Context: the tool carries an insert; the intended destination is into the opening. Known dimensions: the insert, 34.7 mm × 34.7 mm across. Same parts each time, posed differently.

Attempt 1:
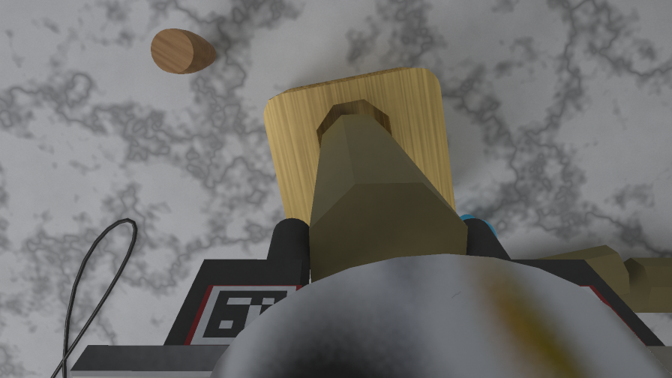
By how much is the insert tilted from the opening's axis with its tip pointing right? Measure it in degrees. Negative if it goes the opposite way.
0
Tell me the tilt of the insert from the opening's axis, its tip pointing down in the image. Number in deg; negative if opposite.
0
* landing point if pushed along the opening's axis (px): (355, 144)

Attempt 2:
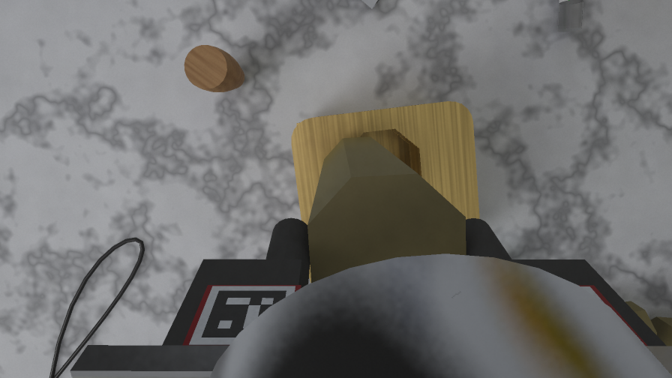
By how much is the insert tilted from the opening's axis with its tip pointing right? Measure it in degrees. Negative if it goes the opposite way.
0
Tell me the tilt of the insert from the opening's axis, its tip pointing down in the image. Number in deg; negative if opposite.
0
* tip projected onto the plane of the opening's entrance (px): (357, 170)
